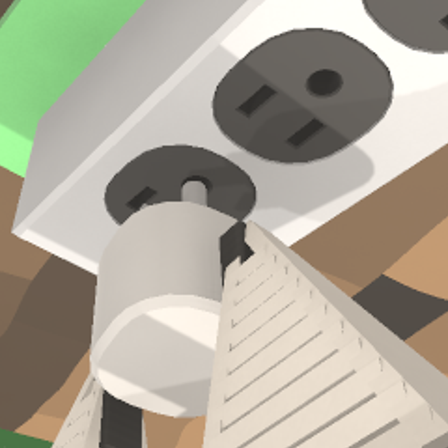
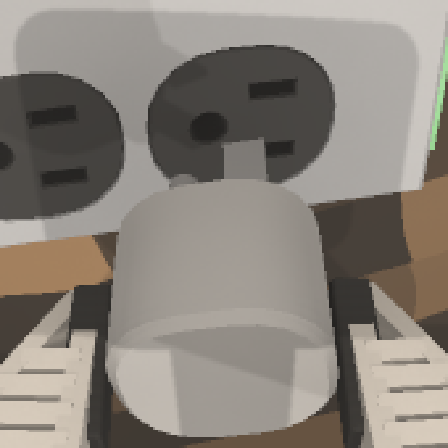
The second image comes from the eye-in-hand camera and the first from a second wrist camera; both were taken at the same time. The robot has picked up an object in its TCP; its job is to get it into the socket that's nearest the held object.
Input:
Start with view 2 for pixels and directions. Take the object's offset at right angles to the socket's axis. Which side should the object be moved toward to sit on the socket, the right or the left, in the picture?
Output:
right
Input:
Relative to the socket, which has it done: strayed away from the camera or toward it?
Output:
away
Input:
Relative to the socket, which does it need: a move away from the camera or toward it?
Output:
toward
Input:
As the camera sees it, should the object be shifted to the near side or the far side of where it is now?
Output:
the near side
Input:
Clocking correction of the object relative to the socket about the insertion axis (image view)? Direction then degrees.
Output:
CW 9 deg
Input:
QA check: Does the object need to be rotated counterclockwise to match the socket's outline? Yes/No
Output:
No
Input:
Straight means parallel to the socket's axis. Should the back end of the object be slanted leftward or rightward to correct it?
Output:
It should be slanted rightward.
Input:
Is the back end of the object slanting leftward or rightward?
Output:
It slants leftward.
